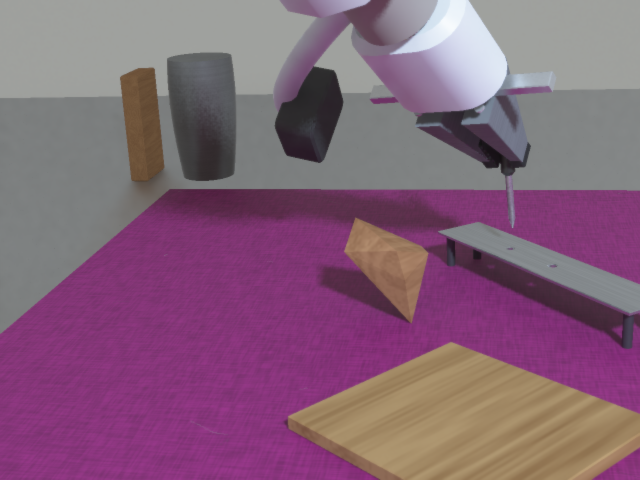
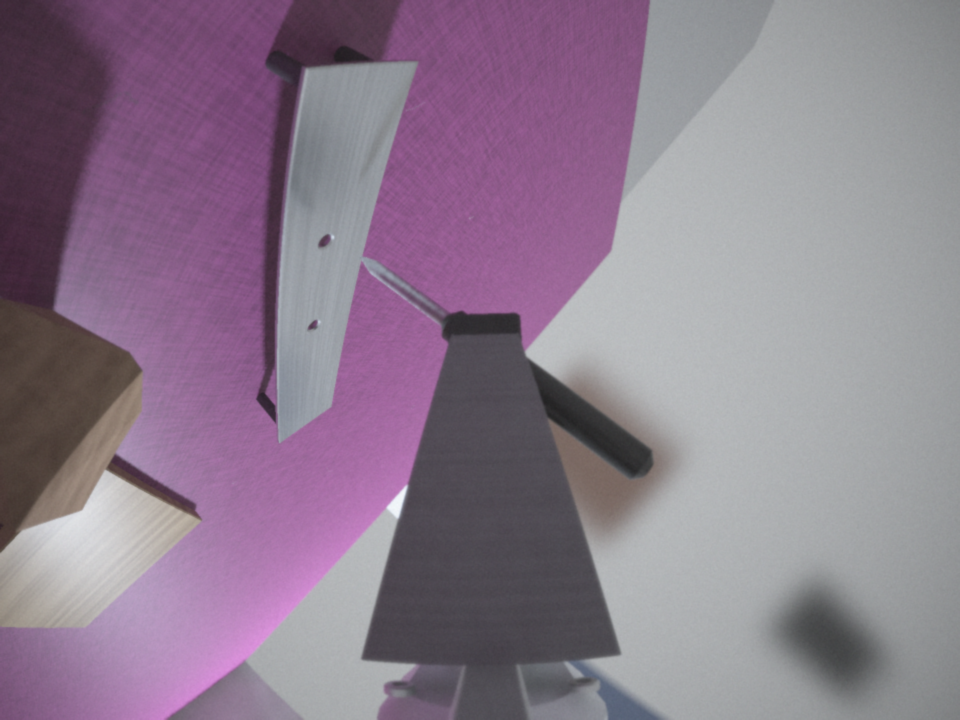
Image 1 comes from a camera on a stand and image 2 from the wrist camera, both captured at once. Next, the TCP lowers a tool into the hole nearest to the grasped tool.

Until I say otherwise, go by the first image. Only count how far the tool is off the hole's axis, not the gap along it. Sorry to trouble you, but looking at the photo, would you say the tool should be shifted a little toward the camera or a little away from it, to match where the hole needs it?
toward

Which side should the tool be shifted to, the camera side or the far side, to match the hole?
The camera side, 3.1 mm.

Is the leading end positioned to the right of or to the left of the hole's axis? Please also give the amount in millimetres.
right, 1.2 mm

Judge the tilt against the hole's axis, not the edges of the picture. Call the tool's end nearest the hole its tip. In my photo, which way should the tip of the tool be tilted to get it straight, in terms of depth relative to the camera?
Away from the camera

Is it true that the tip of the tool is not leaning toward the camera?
No

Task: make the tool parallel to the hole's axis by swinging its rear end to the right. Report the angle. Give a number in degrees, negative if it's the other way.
+5

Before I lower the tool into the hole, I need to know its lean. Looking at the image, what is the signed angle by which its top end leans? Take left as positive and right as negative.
5°
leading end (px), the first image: [512, 228]
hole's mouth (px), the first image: [510, 248]
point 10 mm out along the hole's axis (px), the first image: [510, 231]
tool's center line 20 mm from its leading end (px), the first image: [509, 192]
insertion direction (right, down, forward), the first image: [0.05, 0.95, 0.32]
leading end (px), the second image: [360, 257]
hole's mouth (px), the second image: [325, 241]
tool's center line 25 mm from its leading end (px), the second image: [431, 309]
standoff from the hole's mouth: 10.8 mm
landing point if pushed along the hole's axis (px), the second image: [335, 233]
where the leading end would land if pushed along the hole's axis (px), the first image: [512, 246]
